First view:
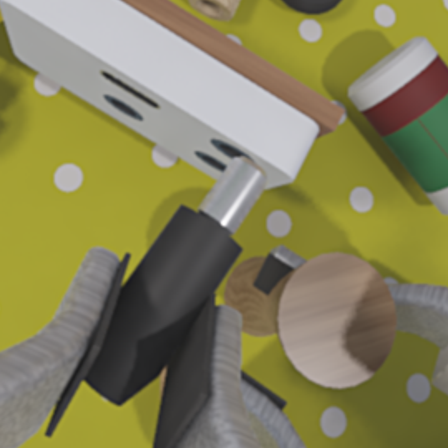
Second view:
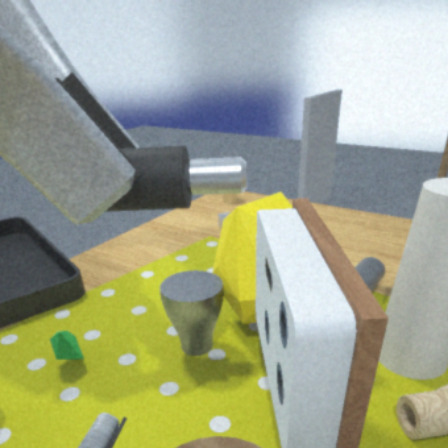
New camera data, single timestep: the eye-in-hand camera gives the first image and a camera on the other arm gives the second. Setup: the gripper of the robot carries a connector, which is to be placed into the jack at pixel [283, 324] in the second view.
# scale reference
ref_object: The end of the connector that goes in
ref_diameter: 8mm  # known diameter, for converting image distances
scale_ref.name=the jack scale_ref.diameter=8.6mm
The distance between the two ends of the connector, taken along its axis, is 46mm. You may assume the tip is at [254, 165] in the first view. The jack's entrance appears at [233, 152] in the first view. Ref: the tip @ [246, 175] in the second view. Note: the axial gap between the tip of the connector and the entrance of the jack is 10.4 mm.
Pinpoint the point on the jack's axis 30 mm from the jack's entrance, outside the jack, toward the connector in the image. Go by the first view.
[174, 258]
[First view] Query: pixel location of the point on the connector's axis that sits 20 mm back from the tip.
[192, 255]
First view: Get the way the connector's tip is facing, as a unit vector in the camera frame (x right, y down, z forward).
[0.57, -0.76, 0.32]
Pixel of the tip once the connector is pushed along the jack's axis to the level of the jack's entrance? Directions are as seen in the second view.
[290, 172]
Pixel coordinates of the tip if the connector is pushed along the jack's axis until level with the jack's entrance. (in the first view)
[278, 120]
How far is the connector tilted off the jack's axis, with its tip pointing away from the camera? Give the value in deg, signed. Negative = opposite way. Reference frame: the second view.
-6
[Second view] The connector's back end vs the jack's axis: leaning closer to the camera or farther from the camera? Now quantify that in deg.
6 degrees farther
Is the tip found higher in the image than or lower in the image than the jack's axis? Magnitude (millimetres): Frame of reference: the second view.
38.8 mm higher
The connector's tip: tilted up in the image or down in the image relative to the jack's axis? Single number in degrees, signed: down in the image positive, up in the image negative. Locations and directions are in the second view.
1
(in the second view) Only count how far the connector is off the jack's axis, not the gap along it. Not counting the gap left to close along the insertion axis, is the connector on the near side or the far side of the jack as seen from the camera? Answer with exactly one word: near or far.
near
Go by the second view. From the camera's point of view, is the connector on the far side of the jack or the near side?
The near side
